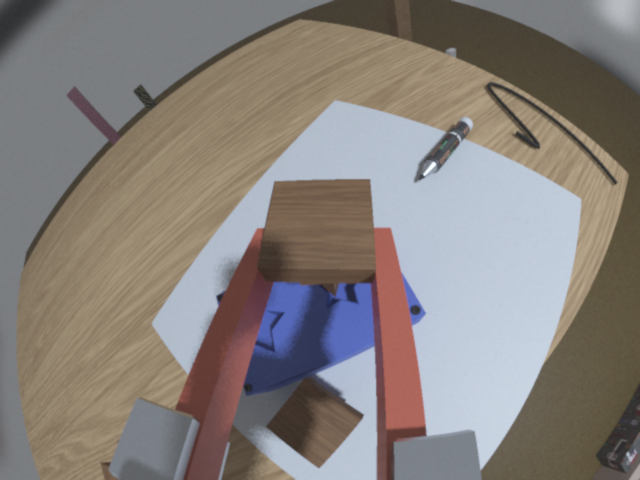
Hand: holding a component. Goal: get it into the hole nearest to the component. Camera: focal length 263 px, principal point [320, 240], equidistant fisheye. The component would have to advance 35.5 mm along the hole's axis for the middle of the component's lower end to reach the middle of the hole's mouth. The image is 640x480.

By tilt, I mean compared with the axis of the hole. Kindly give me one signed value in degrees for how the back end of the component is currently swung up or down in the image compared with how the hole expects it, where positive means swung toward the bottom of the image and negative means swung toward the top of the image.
-5°
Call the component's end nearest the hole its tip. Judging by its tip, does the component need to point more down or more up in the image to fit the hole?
up
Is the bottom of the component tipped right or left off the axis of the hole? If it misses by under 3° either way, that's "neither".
left
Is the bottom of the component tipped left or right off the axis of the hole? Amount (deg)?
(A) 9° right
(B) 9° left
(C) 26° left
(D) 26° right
B
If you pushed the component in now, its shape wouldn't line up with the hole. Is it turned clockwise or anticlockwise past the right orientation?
It's turned clockwise past it.
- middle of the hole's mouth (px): [339, 285]
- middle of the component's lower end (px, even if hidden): [327, 270]
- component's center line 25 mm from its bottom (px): [323, 250]
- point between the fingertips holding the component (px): [323, 242]
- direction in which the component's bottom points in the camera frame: [0.09, 0.52, 0.85]
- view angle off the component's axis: 25°
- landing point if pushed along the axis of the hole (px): [337, 286]
